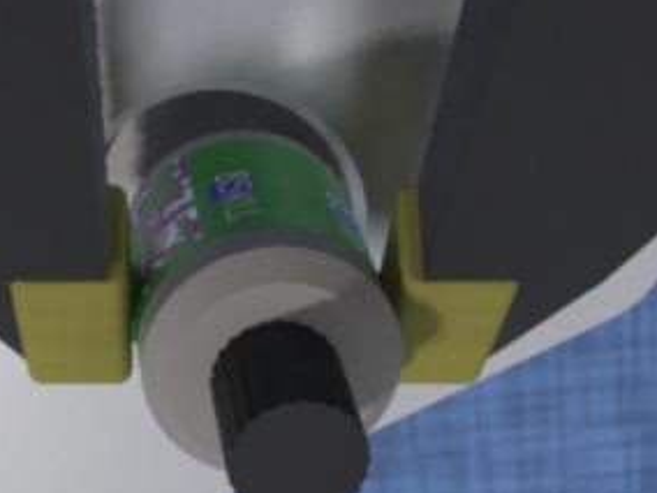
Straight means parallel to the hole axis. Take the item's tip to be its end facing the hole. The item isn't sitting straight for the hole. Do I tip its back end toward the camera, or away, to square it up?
Toward
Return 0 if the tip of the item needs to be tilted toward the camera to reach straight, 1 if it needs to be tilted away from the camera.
1
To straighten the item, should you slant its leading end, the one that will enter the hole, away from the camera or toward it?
away
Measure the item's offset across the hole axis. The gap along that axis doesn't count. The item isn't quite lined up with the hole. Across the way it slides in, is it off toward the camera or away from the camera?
toward
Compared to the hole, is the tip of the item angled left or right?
Left.
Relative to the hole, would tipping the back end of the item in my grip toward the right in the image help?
No
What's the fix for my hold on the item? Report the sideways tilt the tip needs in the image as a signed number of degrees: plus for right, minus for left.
4°
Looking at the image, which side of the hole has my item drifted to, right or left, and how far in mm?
Right, 1.7 mm
